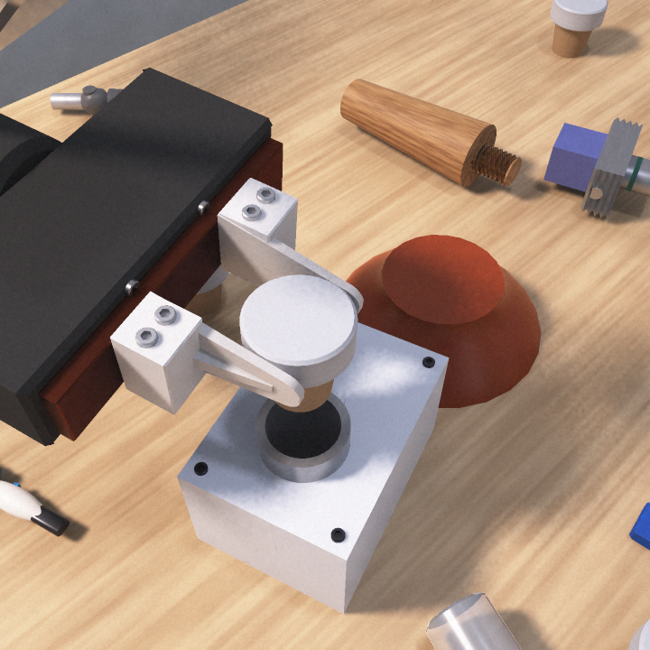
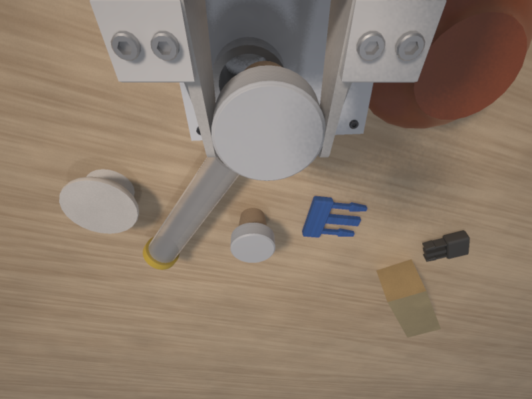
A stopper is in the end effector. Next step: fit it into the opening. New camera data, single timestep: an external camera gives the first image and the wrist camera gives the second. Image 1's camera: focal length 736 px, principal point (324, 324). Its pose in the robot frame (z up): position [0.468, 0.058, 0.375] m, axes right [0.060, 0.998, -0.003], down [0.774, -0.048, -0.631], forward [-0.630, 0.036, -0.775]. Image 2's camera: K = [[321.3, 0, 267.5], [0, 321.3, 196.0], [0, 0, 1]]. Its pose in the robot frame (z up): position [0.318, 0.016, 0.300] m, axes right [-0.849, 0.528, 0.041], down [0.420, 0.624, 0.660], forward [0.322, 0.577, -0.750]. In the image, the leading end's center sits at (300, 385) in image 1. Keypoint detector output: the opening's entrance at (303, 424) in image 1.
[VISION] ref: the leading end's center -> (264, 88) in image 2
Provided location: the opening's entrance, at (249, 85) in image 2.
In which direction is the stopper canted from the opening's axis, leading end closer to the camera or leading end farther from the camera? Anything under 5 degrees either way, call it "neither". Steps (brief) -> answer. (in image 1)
If it were straight, the stopper would be seen about 34° from end-on
It's seen about 34° from end-on
Its rear end leans 34 - 34 = 0°
Answer: neither
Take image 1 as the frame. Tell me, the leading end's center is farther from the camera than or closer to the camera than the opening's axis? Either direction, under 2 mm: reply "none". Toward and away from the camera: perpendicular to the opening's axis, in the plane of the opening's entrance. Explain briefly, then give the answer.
Image 1: leading end at (300, 385), opening at (303, 424)
Image 2: leading end at (264, 88), opening at (249, 85)
Let g be the gap along the axis, d the offset away from image 1's camera, and s the offset to the right in image 1
s ≈ -0.2 mm
In image 1 it looks 11.8 mm out along the axis: 0.52 g + 0.85 d = 11.8
In image 2 it looks 0.8 mm out along the axis: 0.38 g - 0.52 d + 0.76 s = 0.8
Solving: g = 11.7 mm, d = 6.7 mm
Answer: farther
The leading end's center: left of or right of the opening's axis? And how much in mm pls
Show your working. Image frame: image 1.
Leading end at (300, 385), opening at (303, 424)
Gap along the axis ≈ 11.8 mm
Pushed straight in, it lands at (301, 406)
Its miss has a component of 0.7 px left
Scale that way ≈ 3.17 px/mm
Offset = 0.7 / 3.17 = 0.2 mm
Answer: left, 0.2 mm
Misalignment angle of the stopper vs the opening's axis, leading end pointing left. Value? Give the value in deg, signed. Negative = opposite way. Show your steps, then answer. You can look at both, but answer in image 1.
Leading end at (300, 385)
30 mm back along its center line: (298, 323)
If it were straight, that would be at (297, 323)
The difference has a component of 1.5 px right
At about 3.65 px/mm, that's 1.5 / 3.65 = 0.4 mm
Its rear end leans asin(0.4 / 30) = 1° that way, so its leading end points left
Answer: 1
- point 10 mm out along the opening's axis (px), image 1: (302, 407)
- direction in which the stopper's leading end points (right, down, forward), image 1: [-0.01, 0.63, 0.78]
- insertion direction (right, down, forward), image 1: [0.00, 0.63, 0.78]
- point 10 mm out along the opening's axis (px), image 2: (249, 96)
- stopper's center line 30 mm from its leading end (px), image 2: (268, 132)
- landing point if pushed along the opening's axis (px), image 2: (263, 75)
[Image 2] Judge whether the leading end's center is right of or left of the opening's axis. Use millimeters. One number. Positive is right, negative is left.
5.6
